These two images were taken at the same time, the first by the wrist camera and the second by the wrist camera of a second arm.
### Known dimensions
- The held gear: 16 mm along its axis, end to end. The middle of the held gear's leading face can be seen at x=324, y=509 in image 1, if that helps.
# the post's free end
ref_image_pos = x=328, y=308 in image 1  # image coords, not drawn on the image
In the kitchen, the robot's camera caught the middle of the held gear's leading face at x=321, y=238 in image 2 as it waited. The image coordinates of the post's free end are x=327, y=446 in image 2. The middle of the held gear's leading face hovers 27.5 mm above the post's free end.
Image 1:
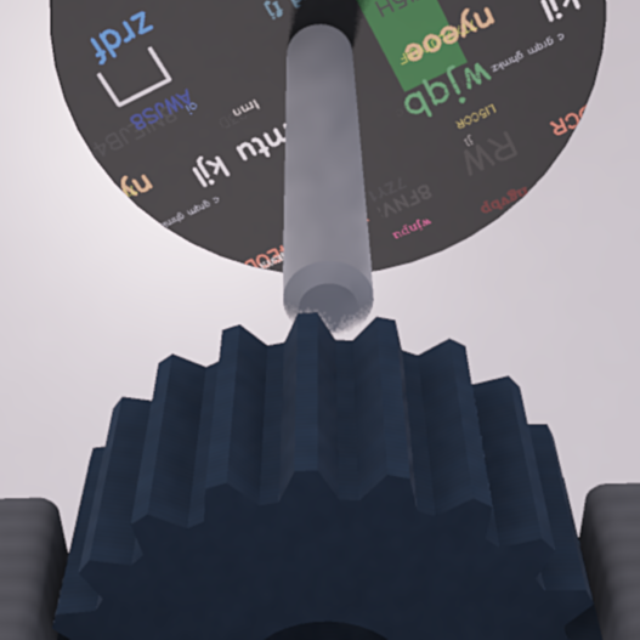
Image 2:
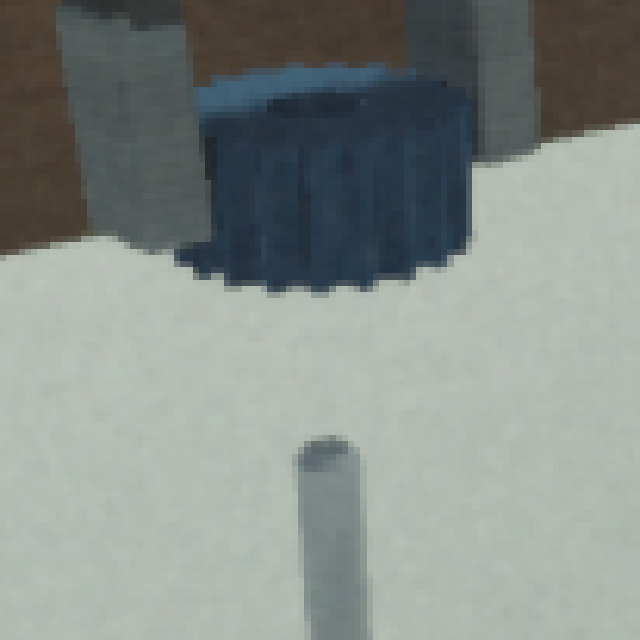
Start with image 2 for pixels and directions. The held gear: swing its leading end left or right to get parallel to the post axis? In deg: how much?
right, 1°
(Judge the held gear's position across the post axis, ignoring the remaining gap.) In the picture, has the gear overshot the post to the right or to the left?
It has overshot to the right.
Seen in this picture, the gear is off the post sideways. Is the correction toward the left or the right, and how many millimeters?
Toward the left, 0.9 mm
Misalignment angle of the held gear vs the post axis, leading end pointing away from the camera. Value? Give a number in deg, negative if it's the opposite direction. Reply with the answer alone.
0
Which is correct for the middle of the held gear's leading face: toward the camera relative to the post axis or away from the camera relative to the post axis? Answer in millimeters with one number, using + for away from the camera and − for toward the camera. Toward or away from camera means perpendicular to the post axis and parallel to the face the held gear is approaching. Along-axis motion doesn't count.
0.2
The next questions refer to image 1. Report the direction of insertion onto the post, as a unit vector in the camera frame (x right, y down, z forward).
[0.00, -0.56, 0.83]
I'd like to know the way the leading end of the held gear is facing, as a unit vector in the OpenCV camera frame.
[0.01, -0.56, 0.83]
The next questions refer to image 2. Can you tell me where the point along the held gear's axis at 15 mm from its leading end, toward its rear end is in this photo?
x=314, y=114
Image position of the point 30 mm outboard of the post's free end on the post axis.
x=312, y=219
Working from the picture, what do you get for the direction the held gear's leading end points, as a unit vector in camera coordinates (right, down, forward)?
[0.04, 0.89, 0.45]
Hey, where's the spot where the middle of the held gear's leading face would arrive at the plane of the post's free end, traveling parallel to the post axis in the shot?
x=334, y=445
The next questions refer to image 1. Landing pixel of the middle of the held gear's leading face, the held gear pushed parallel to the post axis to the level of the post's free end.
x=319, y=306
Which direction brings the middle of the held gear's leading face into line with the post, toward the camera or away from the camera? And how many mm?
away, 0.3 mm
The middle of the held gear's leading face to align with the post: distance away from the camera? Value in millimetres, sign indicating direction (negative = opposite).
0.3
